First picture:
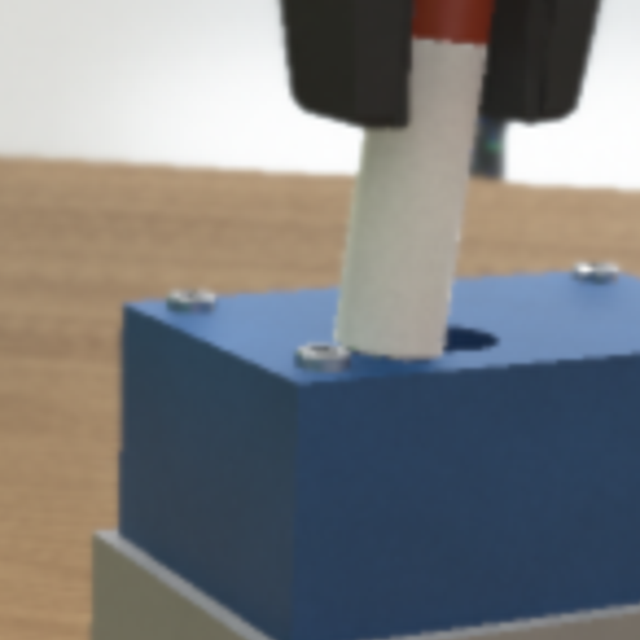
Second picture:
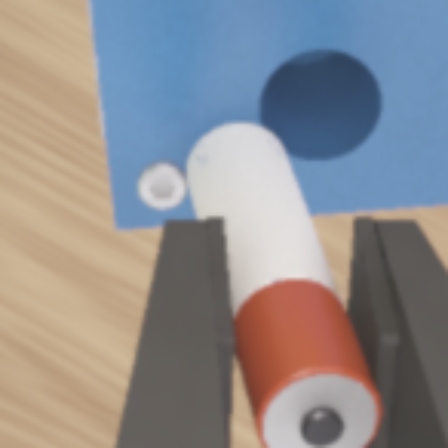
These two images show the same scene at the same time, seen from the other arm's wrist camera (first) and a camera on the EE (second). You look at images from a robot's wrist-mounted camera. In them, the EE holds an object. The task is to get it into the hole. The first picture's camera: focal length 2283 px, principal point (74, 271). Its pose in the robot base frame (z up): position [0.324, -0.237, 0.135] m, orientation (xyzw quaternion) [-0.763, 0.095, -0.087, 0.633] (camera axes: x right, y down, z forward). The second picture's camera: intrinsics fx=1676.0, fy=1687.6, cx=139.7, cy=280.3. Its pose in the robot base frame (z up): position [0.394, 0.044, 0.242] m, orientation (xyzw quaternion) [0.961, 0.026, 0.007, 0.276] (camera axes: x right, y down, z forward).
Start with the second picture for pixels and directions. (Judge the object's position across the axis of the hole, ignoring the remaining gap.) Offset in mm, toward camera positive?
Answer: -5.1 mm
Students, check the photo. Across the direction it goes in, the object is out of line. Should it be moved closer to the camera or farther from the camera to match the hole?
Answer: Closer
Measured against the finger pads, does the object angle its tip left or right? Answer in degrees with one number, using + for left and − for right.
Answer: +6
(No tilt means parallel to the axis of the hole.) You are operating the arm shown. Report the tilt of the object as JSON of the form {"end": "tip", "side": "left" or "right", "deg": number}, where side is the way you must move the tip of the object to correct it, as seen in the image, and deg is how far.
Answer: {"end": "tip", "side": "right", "deg": 6}
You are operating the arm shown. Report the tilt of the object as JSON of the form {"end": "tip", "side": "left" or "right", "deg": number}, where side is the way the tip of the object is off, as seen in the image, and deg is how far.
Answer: {"end": "tip", "side": "left", "deg": 6}
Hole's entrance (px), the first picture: (435, 338)
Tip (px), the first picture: (387, 350)
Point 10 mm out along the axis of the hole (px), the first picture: (439, 239)
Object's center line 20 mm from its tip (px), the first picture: (416, 143)
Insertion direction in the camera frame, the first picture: [-0.01, 0.98, 0.18]
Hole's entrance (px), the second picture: (320, 106)
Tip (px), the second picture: (236, 167)
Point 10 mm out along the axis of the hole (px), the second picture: (329, 152)
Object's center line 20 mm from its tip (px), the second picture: (269, 268)
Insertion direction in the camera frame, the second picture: [0.00, -0.53, 0.85]
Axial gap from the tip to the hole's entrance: 0.7 mm
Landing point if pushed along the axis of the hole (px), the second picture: (235, 164)
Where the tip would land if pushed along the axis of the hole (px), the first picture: (387, 356)
